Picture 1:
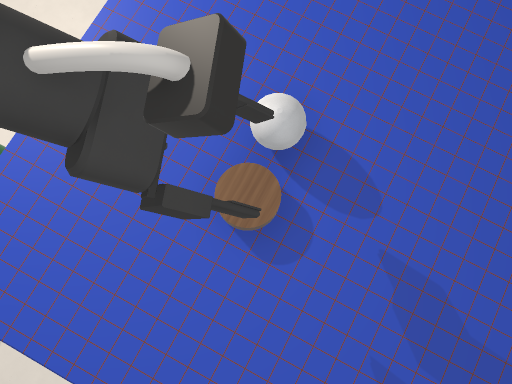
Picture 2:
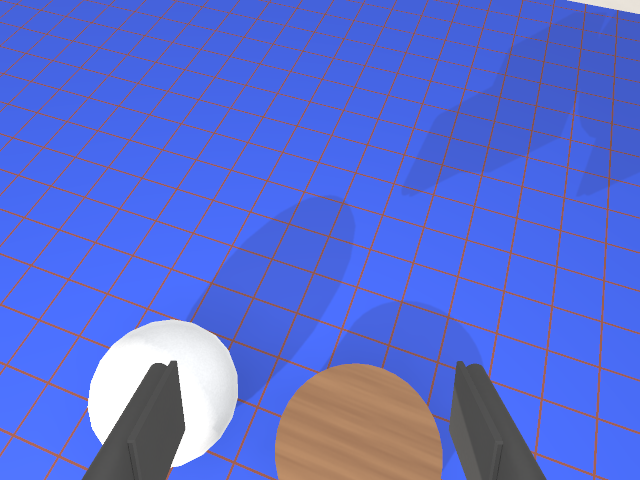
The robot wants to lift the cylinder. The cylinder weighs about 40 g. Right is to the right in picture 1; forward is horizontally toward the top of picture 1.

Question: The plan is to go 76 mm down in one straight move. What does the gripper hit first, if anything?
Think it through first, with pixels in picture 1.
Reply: Path of the gripper's tip: (258, 164) to (257, 185)
Height above the table: 77 mm to 0 mm
After 28 mm, a finger hits the ball at (260, 128).
Answer: The ball
